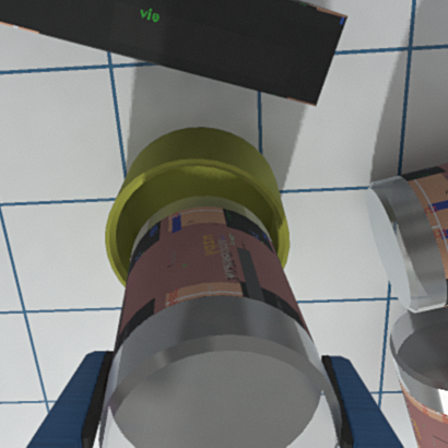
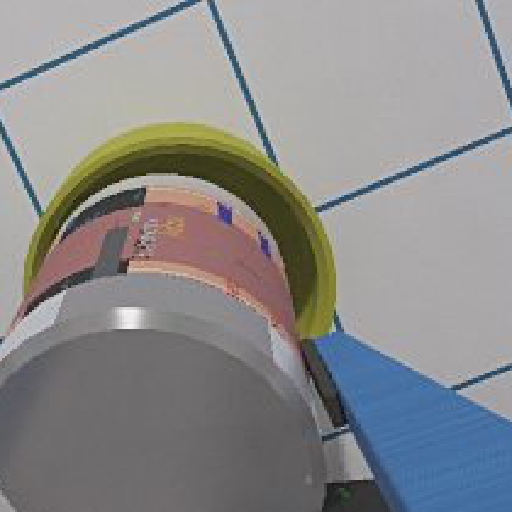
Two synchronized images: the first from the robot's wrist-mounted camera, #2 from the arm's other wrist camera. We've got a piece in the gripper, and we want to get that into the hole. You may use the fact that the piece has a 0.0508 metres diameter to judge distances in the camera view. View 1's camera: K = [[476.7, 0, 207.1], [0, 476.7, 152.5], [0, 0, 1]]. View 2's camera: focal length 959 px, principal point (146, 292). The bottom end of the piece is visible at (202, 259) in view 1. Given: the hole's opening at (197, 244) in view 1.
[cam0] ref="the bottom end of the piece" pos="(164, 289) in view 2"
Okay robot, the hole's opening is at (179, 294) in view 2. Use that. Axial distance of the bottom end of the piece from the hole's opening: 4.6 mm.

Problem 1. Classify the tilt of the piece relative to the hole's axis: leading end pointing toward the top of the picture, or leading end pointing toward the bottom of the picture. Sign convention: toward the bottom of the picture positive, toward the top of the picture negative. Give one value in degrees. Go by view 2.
-6
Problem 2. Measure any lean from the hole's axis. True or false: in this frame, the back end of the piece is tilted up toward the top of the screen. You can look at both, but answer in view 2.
False
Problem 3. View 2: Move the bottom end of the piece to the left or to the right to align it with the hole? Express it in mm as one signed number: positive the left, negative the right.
-3
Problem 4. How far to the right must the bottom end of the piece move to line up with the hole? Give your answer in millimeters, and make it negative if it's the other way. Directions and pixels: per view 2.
3
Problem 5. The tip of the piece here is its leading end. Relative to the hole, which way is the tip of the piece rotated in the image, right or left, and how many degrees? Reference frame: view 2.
Right, 3 degrees
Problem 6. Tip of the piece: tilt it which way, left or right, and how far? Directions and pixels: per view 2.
3° to the left
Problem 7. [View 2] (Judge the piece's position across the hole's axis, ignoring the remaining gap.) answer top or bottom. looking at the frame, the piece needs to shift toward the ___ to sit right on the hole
bottom
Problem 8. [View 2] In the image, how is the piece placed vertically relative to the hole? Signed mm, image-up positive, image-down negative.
+2 mm
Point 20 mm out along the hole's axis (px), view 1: (194, 277)
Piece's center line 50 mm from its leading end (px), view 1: (213, 354)
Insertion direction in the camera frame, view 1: [0.02, -0.35, 0.93]
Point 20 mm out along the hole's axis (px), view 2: (182, 320)
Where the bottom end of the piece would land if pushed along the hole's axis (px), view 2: (164, 284)
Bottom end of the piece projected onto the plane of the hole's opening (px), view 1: (203, 252)
